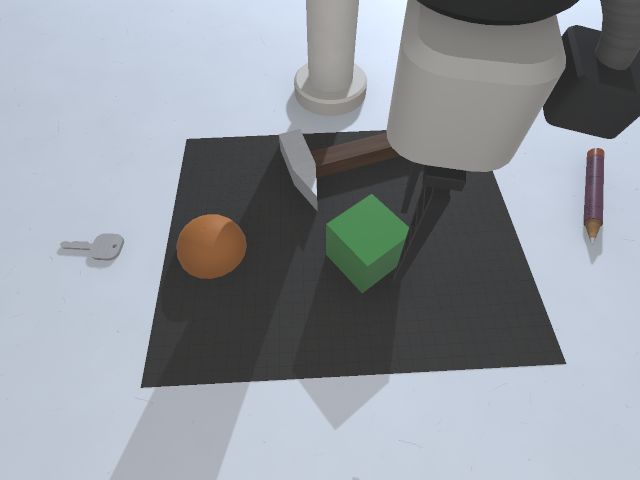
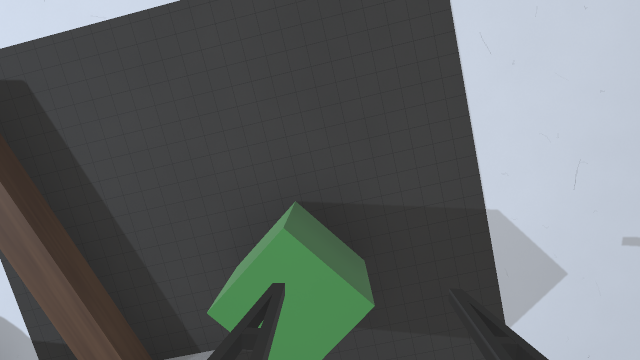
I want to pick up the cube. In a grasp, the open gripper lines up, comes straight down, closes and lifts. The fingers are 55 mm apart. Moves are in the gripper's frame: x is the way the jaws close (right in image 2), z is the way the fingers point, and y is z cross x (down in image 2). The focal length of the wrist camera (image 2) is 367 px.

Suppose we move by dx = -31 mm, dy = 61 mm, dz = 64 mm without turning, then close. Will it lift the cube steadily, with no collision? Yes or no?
No

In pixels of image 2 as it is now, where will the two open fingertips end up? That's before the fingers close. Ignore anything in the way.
(241, 339) and (343, 343)
